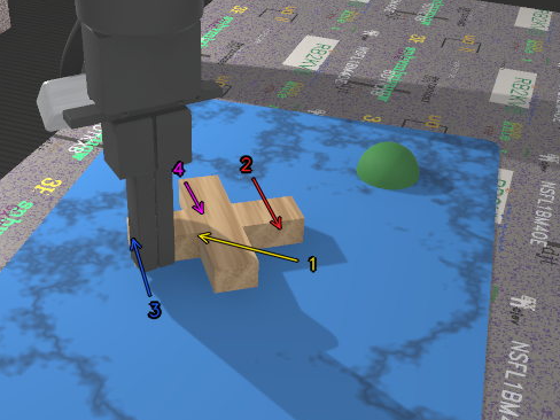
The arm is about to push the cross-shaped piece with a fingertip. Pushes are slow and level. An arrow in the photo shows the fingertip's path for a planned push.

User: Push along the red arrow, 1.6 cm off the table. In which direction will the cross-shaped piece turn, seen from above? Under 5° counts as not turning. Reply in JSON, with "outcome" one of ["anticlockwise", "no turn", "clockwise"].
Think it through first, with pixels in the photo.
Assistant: The push goes from [253, 178] to [279, 227].
In the photo, it goes mostly down.
The center of mass is at [216, 230]. Projected to the push's height, it's at [216, 223].
The push's line passes right of the center of mass.
Pushing down, right of the center of mass, turns it clockwise.
Answer: {"outcome": "clockwise"}
